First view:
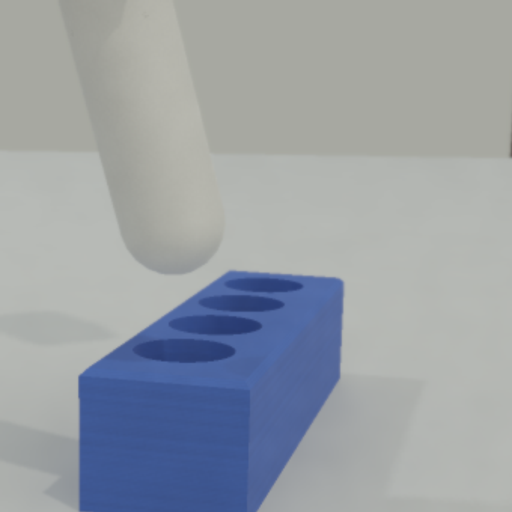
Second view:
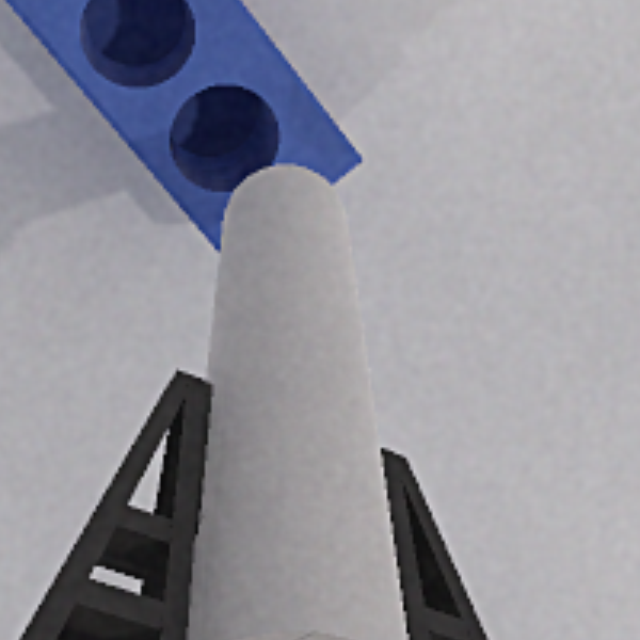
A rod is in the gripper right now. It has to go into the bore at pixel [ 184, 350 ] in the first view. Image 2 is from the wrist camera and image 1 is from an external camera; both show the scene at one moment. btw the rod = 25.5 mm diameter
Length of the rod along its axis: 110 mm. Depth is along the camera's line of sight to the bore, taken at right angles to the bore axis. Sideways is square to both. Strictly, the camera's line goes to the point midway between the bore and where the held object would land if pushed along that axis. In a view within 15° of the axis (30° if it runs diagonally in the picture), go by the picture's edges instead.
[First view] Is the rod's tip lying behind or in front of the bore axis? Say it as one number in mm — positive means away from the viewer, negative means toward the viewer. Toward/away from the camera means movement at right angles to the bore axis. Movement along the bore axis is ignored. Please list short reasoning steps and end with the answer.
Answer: The first view: tip at [185, 272], bore at [184, 350]
The second view: tip at [284, 197], bore at [225, 138]
Let g be the gap along the axis, d the offset away from the first view's camera, and s the offset to the right in the first view
s ≈ -0.1 mm
In the first view it looks 18.9 mm out along the axis: 0.97 g + 0.23 d = 18.9
In the second view it looks 17.1 mm out along the axis: 0.25 g - 0.86 d - 0.45 s = 17.1
Solving: g = 22.6 mm, d = -13.3 mm
=> -13.3

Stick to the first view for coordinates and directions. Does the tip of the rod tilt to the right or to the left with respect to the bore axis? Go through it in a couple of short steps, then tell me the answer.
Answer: Tip at [185, 272]
50 mm back along its center line: [132, 65]
If it were straight, that would be at [188, 60]
The difference has a component of 56.6 px to the left
At about 4.32 px/mm, that's 56.6 / 4.32 = 13.1 mm
Its tail end leans asin(13.1 / 50) = 15° that way, so its tip points to the right
=> right
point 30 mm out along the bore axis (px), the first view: [186, 233]
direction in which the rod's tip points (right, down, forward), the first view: [0.23, 0.94, 0.25]
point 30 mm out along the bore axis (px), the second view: [241, 172]
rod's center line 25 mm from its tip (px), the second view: [285, 261]
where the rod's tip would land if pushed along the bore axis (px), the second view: [268, 169]
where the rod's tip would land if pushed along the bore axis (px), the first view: [184, 362]

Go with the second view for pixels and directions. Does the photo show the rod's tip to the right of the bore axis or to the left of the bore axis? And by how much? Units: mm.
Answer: 5.4 mm right

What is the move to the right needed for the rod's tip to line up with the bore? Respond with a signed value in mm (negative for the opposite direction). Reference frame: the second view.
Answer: -5.4

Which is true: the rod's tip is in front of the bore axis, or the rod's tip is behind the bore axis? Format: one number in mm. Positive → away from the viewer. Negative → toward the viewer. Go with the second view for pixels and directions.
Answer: 12.0

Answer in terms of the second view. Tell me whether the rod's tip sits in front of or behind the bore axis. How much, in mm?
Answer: 12.0 mm behind

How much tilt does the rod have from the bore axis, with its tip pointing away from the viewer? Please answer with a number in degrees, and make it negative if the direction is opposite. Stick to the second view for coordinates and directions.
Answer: -6

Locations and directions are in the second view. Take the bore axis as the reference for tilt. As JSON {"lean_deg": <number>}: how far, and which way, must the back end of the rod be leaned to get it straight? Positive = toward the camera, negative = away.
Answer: {"lean_deg": 6}
